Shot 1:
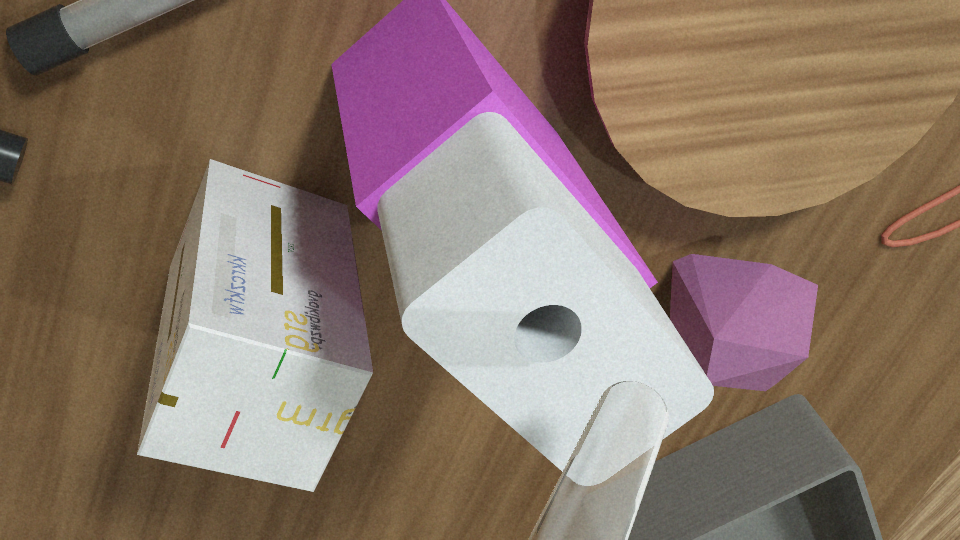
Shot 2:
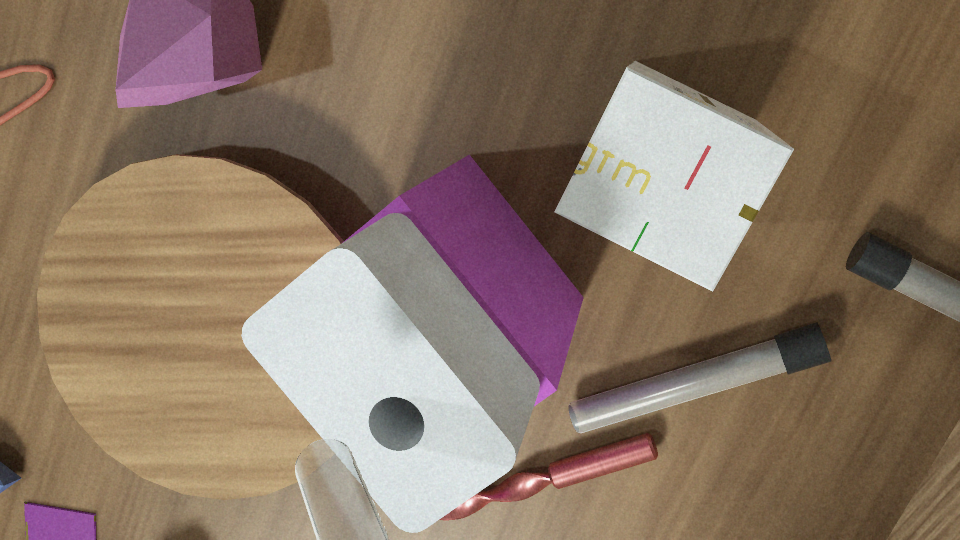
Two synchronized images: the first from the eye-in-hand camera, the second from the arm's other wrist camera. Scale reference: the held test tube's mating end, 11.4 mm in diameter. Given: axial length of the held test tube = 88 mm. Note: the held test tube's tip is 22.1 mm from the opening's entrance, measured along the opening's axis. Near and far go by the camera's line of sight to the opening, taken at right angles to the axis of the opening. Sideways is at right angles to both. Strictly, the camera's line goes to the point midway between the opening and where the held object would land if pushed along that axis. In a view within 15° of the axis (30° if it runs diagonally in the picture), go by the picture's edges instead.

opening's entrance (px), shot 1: [548, 334]
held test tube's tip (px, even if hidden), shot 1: [634, 410]
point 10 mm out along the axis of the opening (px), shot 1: [562, 367]
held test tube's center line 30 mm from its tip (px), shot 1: [589, 515]
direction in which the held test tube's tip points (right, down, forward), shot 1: [0.33, -0.33, 0.88]
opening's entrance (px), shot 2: [396, 424]
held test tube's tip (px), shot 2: [323, 461]
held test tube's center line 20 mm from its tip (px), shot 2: [347, 524]
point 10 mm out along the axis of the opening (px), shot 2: [383, 443]
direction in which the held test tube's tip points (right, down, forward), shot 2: [-0.36, -0.38, 0.85]
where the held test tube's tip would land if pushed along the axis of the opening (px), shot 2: [358, 418]
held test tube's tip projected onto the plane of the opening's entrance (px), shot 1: [593, 332]

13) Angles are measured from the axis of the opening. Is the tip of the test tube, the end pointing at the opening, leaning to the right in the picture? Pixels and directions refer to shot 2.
No

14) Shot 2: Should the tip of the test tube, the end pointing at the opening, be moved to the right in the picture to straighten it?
Yes

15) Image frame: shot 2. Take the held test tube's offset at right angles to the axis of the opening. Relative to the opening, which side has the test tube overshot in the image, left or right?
Left

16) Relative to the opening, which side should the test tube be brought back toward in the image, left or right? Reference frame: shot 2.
Right

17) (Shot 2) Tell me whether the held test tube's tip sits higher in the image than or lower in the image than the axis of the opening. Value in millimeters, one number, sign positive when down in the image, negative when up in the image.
-0.7

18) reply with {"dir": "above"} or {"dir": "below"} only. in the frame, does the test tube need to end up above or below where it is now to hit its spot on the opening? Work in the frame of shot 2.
{"dir": "below"}

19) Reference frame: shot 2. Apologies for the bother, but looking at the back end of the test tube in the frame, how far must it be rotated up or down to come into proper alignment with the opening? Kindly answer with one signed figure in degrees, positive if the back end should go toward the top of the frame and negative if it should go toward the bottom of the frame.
+9.5°

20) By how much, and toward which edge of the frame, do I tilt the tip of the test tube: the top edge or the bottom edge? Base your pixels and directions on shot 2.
9.5° toward the bottom edge

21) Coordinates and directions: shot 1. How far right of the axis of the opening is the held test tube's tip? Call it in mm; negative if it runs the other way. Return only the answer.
7.5

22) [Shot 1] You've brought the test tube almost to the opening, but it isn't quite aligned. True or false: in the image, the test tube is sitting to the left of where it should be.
False

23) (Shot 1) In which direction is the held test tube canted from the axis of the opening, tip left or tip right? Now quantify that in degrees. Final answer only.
right, 23.5°

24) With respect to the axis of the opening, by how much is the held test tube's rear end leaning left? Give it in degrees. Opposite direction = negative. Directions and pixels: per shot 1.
23.5
